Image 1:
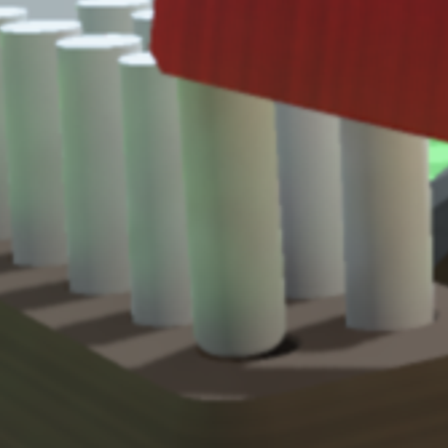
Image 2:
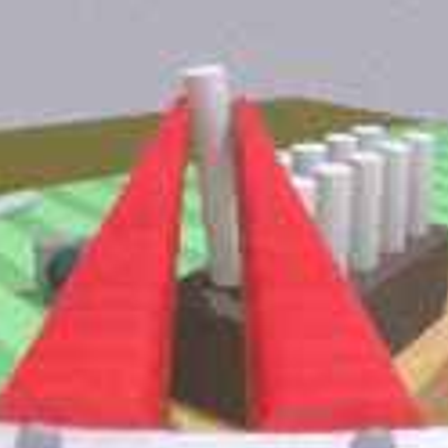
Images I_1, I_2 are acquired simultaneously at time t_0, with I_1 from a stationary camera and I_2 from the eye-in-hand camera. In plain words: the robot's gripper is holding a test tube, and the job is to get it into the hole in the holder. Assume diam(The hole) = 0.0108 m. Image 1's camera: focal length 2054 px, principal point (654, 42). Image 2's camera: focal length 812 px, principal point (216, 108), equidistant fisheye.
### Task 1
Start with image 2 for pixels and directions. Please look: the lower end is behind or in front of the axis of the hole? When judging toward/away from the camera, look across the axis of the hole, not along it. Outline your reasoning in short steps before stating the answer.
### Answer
Image 2: lower end at (230, 280), hole at (230, 284)
Image 1: lower end at (240, 338), hole at (249, 346)
Let g be the gap along the axis, d the offset away from image 2's camera, and s the offset to the right in image 2
s ≈ 0.0 mm
In image 2 it looks 1.1 mm out along the axis: 0.93 g + 0.37 d = 1.1
In image 1 it looks -0.9 mm across the axis (right is positive): -0.89 d + 0.45 s = -0.9
Solving: g = 0.8 mm, d = 1.0 mm
Final answer: Behind

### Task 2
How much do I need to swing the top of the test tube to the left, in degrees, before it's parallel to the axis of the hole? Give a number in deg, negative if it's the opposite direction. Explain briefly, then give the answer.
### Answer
Lower end at (230, 280)
50 mm back along its center line: (206, 89)
If it were straight, that would be at (234, 86)
The difference has a component of 28.4 px to the left
At about 4.15 px/mm, that's 28.4 / 4.15 = 6.8 mm
Its top leans asin(6.8 / 50) = 8° that way, so its lower end points to the right
Final answer: -8

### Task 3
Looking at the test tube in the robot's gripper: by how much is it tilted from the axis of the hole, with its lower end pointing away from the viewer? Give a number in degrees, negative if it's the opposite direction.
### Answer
3

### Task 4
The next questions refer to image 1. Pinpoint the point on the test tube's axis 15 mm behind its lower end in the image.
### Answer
(232, 211)

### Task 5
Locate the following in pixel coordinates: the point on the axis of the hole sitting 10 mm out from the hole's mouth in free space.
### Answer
(245, 258)

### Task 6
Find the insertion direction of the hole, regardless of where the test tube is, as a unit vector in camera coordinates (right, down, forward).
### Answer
[0.01, 0.99, 0.15]

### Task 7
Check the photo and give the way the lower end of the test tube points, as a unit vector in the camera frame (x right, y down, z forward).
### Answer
[0.00, 0.96, 0.29]

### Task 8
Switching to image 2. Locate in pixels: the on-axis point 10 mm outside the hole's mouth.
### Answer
(231, 248)

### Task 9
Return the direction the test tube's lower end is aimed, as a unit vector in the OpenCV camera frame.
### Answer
[0.12, 0.97, 0.21]

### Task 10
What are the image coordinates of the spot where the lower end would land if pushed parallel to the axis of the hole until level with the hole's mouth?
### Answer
(230, 283)

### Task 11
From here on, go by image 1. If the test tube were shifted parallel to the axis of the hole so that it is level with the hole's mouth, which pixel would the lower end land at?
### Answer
(240, 345)
